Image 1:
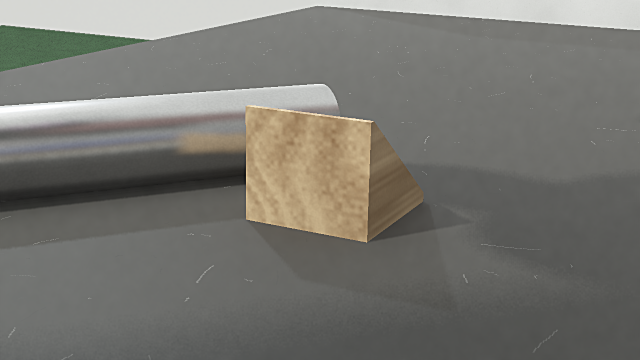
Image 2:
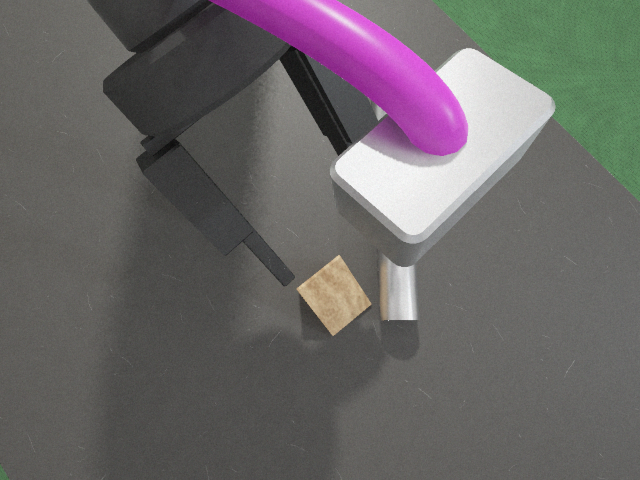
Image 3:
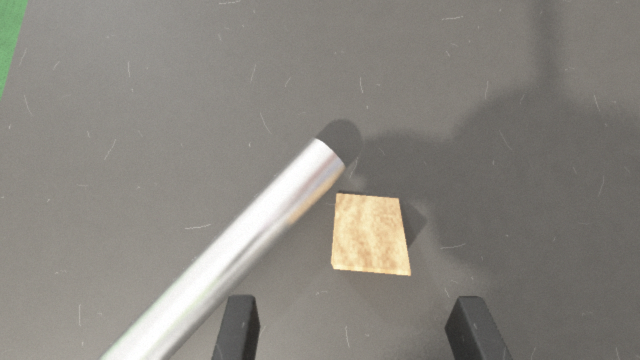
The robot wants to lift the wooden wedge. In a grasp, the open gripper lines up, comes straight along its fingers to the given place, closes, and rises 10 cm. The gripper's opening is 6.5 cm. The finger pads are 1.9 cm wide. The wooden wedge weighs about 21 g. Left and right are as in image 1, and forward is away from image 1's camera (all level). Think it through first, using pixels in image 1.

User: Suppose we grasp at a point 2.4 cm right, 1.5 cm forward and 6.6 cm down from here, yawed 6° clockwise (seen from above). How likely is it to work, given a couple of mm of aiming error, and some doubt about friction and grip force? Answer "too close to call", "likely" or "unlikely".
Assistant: Open fingertips: [238, 123] and [428, 152]
Their height above the table: 2.4 cm
Way in: clear.
The fingers overlap it by 2.0 cm from their tips.
Width at the pads: 3.9 cm
Once gripped, the pads press on it head-on.
Weight: about 21 g
Center of mass: [329, 177]
The pads can hold that.
Answer: likely
